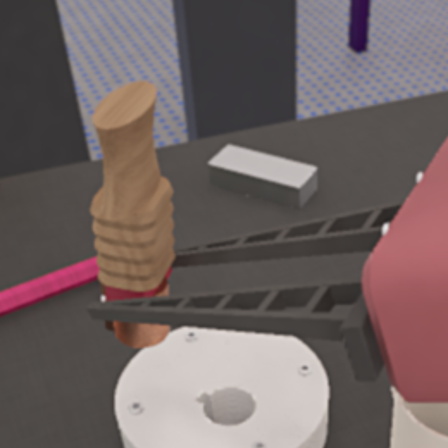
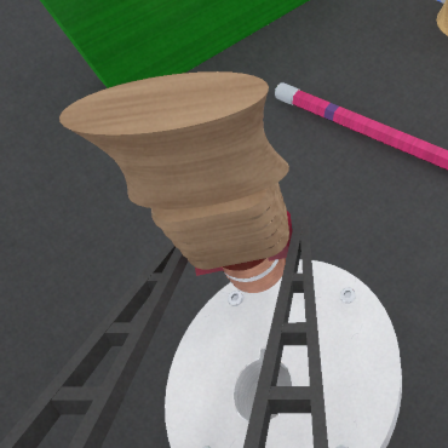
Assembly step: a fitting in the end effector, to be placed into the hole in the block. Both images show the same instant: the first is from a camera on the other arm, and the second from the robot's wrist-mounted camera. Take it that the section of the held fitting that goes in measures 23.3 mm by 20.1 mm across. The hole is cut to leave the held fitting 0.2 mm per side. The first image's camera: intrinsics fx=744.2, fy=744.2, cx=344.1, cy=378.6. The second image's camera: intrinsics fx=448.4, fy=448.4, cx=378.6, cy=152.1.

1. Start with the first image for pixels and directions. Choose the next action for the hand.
Swing the fitting's tail end 5.3 degrees to the left and 2.5 degrees nearer to the camera, pivoting on its tip. Roll it 12.4 degrees clockwise, as seen from its tail end. Move the fitting 28 mm to the right and 20 mm nearer to the camera. Then push it straight in.
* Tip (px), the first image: [142, 332]
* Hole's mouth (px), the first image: [229, 405]
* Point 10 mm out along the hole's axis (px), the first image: [228, 388]
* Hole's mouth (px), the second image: [262, 388]
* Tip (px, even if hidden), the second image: [257, 265]
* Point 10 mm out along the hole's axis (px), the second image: [254, 383]
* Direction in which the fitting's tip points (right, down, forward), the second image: [-0.03, 0.56, 0.82]
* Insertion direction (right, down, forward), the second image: [0.06, 0.60, 0.79]
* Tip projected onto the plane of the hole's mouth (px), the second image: [276, 292]
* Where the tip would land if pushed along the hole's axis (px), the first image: [152, 381]
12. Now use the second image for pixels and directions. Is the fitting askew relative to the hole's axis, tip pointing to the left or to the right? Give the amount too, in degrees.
Left, 5.1 degrees
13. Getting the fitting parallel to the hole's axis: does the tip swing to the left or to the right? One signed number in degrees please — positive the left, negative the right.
-5.1
